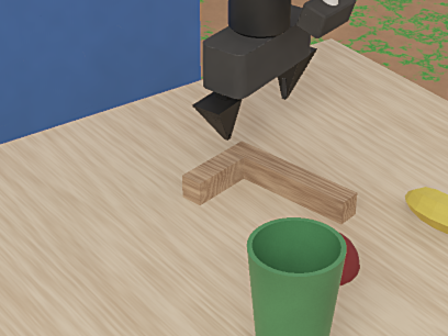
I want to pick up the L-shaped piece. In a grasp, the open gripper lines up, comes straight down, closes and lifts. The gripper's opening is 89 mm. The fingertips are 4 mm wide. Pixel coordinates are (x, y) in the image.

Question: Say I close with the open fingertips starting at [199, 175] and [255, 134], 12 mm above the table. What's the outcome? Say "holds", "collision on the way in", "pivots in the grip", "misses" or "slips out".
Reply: collision on the way in
